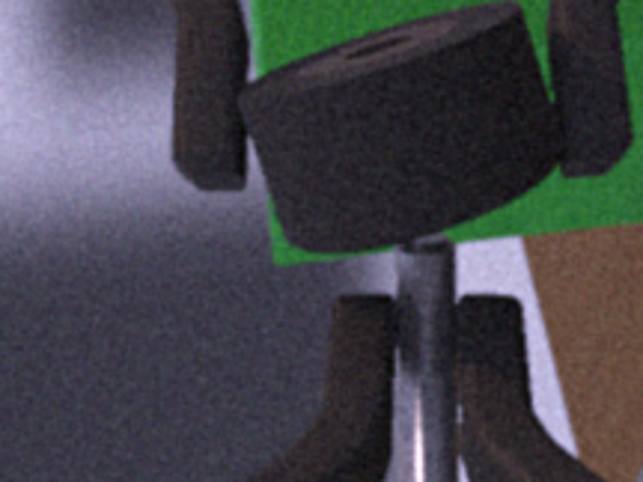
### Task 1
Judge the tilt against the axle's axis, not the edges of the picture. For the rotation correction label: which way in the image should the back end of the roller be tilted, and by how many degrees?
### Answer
Right, 16.3°

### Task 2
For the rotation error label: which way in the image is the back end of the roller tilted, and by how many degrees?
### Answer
Left, 16.3°

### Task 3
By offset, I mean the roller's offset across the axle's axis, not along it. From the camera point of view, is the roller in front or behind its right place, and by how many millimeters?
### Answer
In front, 4 mm

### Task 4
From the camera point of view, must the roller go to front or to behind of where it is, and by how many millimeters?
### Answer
To behind, 4 mm

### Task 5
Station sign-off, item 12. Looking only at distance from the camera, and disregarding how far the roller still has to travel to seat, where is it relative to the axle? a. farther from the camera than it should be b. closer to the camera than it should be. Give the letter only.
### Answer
b
